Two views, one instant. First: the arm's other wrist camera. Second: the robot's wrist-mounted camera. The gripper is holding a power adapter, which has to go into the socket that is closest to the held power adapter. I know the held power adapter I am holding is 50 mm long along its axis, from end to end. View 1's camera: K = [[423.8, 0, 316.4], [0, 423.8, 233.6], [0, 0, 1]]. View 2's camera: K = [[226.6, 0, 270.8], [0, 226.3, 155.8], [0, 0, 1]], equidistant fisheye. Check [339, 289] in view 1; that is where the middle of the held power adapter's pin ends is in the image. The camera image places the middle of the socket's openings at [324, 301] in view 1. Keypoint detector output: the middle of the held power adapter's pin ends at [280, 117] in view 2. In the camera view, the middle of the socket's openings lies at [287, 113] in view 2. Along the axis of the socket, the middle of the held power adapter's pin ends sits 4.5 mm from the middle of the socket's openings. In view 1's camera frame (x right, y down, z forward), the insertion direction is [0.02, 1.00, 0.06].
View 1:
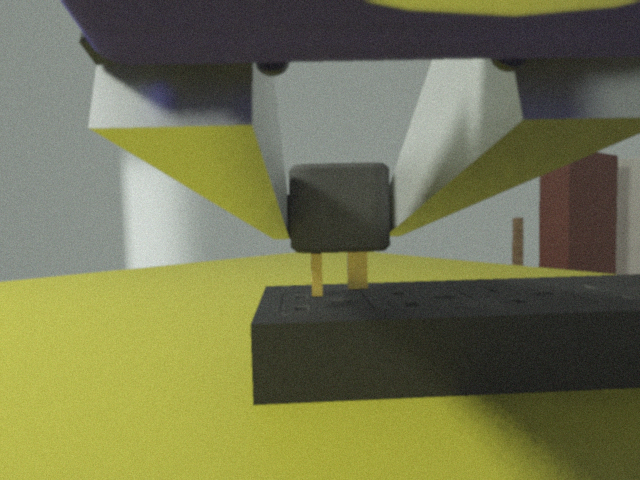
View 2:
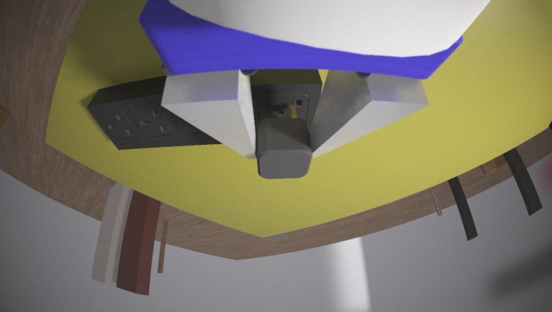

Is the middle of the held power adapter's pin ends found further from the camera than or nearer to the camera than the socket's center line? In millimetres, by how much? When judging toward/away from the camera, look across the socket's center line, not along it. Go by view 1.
further, 0.8 mm
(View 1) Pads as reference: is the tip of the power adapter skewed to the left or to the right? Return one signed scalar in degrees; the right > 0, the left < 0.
0
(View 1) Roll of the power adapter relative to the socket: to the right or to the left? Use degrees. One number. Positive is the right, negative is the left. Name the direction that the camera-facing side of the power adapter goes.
-1
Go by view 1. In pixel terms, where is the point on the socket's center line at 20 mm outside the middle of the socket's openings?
[323, 253]
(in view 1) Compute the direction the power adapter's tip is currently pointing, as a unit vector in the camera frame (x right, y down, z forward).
[0.02, 1.00, 0.06]
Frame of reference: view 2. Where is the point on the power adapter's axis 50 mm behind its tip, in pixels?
[284, 166]
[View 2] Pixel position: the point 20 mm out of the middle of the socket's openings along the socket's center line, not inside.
[289, 130]
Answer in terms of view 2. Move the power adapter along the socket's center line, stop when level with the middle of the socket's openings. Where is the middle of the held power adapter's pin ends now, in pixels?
[279, 113]
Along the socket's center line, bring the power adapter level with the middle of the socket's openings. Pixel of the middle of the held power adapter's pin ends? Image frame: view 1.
[339, 300]
